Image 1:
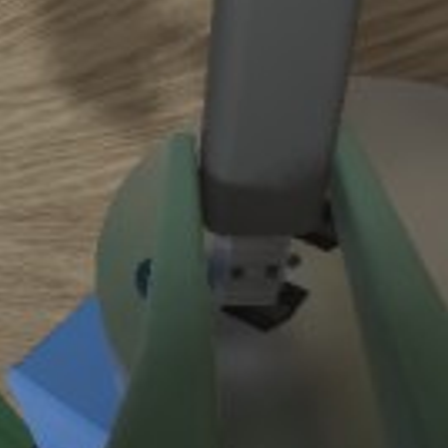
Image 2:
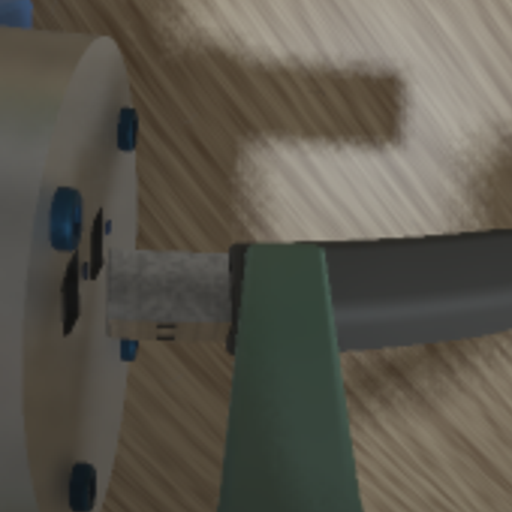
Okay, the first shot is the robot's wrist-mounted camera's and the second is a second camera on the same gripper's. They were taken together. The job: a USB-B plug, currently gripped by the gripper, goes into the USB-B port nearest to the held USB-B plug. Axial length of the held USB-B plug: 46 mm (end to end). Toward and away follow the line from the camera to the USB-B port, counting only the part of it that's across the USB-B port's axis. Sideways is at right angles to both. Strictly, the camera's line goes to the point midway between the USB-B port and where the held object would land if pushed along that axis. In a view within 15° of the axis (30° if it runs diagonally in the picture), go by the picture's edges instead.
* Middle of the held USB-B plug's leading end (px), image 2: (107, 296)
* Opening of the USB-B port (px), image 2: (70, 296)

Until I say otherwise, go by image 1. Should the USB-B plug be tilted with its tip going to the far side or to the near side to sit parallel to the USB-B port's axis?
Far side

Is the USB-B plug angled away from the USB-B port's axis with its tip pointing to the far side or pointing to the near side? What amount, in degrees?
6 degrees to the near side
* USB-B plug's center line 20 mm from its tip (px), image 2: (307, 299)
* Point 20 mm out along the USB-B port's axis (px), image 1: (263, 185)
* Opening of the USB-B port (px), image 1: (261, 299)
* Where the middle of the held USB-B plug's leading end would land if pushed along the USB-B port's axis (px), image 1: (245, 302)

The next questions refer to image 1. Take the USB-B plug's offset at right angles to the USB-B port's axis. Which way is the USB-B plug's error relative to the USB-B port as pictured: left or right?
Left

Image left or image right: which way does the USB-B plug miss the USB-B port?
Image left
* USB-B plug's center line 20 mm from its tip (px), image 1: (265, 146)
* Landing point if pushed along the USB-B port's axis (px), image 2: (67, 291)

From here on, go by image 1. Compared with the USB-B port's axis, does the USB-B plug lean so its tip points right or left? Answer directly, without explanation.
Left

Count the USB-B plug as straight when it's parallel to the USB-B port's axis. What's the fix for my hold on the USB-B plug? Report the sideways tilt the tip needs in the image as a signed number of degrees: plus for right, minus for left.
6°
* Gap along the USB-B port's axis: 4.1 mm
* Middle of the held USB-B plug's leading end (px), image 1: (245, 282)

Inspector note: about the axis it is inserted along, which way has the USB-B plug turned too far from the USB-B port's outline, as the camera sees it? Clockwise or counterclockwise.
counterclockwise

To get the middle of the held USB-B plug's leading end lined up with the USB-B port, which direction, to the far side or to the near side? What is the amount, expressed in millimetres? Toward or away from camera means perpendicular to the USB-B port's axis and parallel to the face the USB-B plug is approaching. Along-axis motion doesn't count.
0.5 mm to the far side

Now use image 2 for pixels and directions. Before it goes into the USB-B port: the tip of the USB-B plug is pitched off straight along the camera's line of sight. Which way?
Toward the lens
